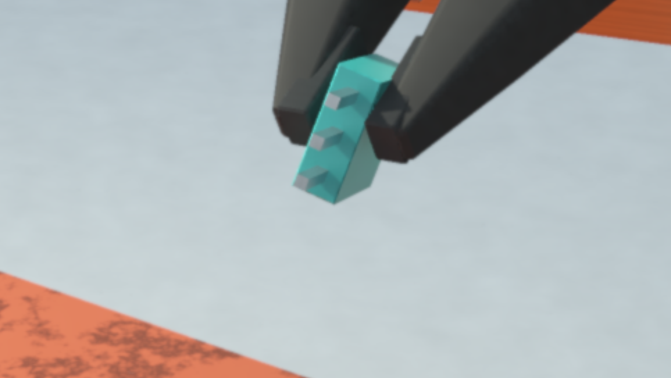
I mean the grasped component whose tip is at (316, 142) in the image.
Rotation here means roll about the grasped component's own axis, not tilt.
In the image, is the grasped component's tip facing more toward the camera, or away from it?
toward

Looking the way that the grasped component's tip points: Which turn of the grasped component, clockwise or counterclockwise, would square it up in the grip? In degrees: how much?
16.1 deg clockwise

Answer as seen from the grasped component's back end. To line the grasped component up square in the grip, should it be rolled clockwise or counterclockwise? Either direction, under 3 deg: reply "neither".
clockwise
